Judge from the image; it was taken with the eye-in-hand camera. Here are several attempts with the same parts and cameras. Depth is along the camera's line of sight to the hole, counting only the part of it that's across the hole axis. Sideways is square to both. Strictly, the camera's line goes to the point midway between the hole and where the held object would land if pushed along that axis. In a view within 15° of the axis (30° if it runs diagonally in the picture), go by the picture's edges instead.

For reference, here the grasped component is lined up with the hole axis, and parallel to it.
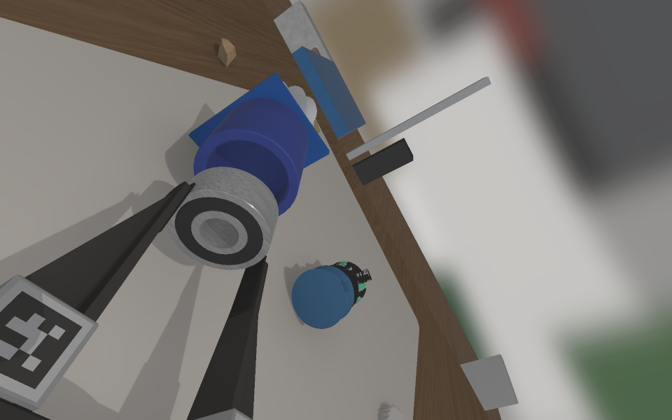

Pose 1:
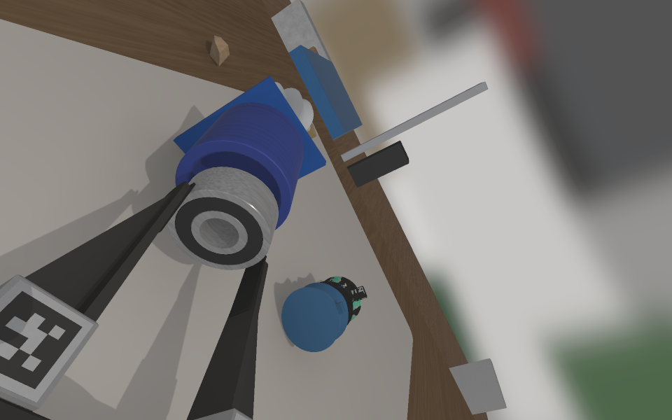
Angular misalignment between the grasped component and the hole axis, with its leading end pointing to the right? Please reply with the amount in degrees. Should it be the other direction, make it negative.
0

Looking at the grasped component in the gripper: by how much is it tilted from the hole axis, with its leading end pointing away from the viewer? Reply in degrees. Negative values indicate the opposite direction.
0

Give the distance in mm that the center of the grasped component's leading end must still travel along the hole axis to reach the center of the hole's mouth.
6.9 mm
